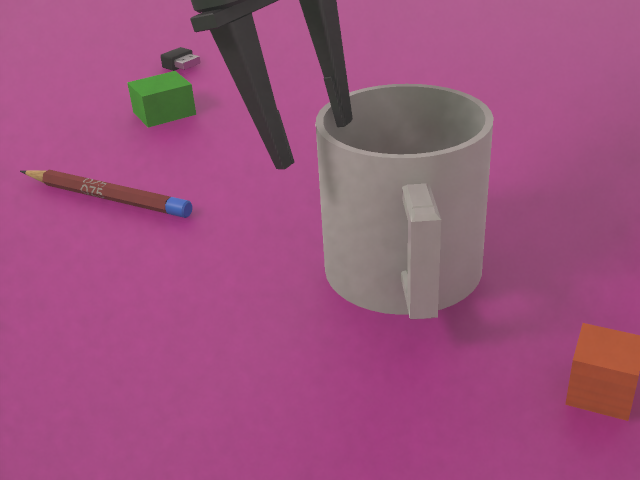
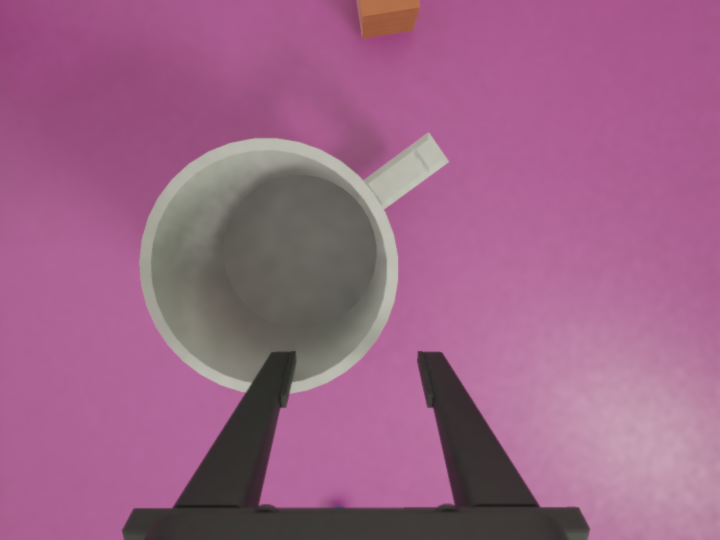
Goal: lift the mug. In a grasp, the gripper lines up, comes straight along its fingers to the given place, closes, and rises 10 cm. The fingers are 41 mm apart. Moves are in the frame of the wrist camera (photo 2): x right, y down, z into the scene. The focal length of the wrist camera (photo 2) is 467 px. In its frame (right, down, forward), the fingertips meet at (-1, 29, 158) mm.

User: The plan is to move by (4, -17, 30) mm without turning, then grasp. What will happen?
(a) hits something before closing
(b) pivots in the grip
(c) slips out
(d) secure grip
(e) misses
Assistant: d
